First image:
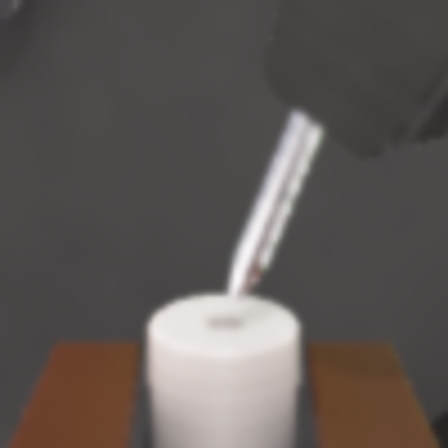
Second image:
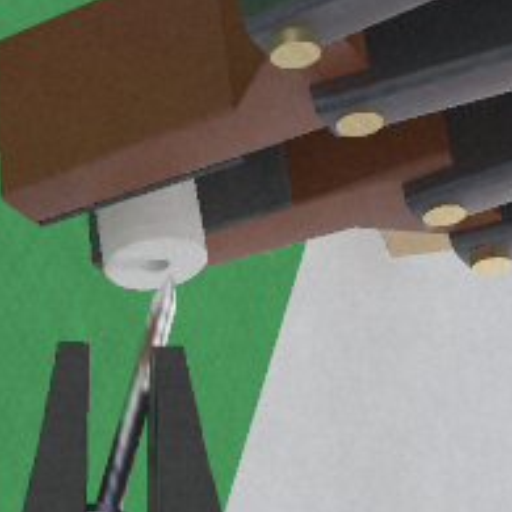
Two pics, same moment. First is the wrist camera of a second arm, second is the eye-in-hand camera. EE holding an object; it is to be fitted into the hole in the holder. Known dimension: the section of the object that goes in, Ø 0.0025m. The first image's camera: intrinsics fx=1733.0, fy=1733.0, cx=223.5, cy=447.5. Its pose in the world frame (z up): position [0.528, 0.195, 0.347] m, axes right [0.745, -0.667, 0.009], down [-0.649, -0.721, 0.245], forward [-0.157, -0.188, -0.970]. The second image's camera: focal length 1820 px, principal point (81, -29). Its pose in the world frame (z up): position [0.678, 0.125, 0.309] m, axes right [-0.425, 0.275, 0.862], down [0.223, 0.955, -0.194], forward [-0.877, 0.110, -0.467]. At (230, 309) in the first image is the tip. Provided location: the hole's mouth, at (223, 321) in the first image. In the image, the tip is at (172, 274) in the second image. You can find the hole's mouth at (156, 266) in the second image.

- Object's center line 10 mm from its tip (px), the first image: (283, 181)
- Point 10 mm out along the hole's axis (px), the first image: (223, 191)
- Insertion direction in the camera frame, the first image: [0.00, 0.89, 0.45]
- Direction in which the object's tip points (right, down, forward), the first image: [-0.38, 0.89, 0.25]
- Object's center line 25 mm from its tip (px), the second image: (117, 472)
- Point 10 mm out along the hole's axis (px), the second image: (170, 354)
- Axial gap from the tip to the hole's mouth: 1.7 mm
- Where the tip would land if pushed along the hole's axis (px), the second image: (169, 259)
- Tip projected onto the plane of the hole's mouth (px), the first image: (230, 331)

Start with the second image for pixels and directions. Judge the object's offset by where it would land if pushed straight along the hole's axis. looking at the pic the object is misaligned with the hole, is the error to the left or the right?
to the right

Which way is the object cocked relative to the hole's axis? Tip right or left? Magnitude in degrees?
Right, 19 degrees

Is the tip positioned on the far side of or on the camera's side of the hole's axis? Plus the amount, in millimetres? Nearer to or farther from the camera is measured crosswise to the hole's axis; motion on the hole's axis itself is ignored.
Camera's side, 1.1 mm

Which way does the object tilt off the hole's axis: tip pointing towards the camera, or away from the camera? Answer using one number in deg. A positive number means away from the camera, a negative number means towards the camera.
17

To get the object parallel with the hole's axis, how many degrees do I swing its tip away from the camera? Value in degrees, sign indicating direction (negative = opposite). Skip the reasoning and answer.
-17

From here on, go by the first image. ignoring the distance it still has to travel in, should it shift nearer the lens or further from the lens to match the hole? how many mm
further from the lens, 1.8 mm

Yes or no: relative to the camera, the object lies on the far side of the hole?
No
